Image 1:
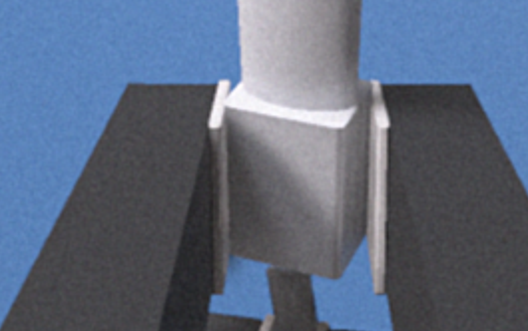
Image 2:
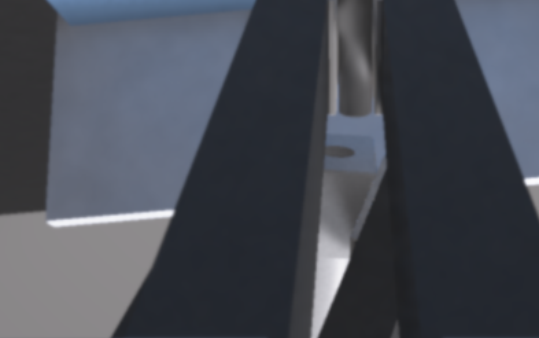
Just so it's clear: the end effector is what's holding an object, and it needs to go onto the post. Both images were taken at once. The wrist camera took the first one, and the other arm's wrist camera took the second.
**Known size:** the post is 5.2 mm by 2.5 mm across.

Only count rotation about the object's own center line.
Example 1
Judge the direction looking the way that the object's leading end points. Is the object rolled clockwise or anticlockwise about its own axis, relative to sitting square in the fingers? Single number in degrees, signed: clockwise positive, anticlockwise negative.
21

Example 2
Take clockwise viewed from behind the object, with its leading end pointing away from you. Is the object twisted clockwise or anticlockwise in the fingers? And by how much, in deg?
21 degrees clockwise

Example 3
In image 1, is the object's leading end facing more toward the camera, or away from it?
Away
